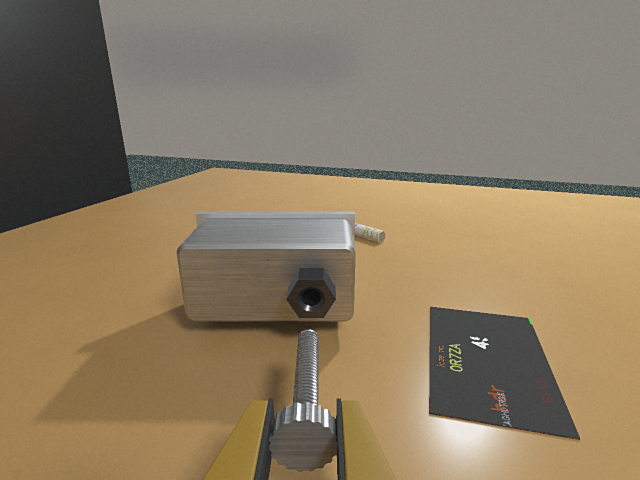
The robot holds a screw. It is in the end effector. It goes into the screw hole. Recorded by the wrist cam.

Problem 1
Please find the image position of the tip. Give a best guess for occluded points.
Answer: (308, 337)
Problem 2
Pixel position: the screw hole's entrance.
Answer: (311, 299)
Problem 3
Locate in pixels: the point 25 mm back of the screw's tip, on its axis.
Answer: (306, 381)
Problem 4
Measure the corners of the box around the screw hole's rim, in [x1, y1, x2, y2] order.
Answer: [301, 290, 320, 307]
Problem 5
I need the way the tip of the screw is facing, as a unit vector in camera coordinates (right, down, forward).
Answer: [-0.01, -0.37, 0.93]
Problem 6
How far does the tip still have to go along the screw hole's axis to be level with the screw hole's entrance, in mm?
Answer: 32 mm
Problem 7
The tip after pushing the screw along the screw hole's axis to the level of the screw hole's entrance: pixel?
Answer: (311, 297)
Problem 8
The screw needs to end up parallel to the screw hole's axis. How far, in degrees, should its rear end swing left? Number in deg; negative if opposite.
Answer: 1
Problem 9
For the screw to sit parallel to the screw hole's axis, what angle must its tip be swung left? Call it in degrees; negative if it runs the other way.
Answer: -1
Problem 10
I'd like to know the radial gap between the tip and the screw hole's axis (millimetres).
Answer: 1
